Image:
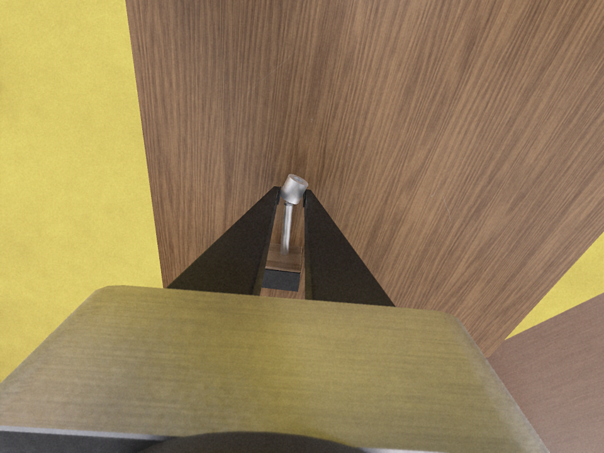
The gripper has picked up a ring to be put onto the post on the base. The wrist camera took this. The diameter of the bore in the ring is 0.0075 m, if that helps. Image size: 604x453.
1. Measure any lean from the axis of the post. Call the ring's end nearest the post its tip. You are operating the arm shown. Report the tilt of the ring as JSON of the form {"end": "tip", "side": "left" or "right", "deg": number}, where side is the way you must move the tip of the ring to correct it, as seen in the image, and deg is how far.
{"end": "tip", "side": "right", "deg": 20.7}
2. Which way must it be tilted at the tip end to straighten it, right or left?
right
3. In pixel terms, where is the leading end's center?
[289, 198]
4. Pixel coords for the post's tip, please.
[288, 202]
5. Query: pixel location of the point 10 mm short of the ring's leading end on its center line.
[295, 186]
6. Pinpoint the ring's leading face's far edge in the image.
[289, 194]
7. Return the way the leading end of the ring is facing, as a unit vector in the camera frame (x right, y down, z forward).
[-0.44, 0.79, 0.42]
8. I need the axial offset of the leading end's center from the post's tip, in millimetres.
2.7
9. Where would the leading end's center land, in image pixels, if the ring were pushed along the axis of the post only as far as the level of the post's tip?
[288, 201]
